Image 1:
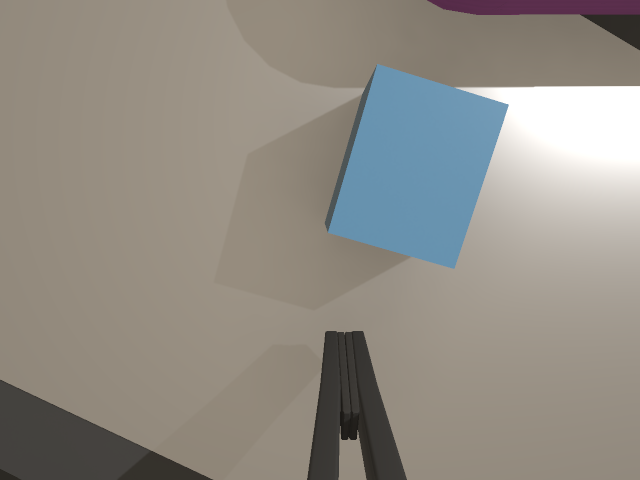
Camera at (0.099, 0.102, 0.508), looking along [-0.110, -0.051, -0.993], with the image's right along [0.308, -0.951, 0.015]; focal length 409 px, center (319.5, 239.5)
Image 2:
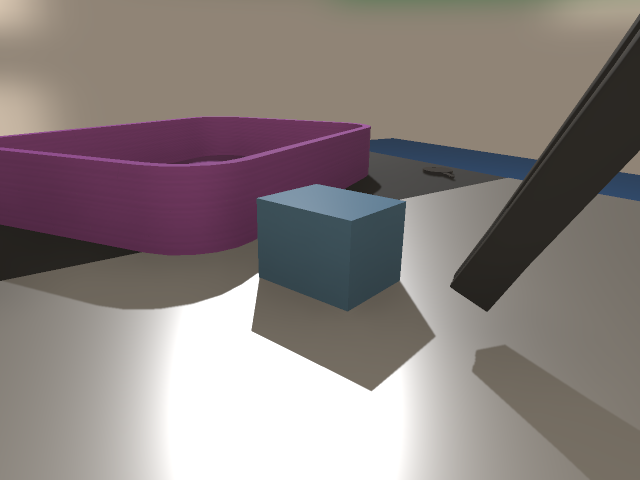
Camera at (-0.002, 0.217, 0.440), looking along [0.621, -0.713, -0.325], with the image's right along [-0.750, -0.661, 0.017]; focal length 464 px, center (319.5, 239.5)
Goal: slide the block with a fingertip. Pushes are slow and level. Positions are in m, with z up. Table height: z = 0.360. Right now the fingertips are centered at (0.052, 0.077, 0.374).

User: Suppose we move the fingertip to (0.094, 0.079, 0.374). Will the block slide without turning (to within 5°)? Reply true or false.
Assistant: true

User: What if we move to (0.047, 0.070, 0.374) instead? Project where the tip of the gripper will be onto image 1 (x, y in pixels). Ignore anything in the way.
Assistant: (355, 365)
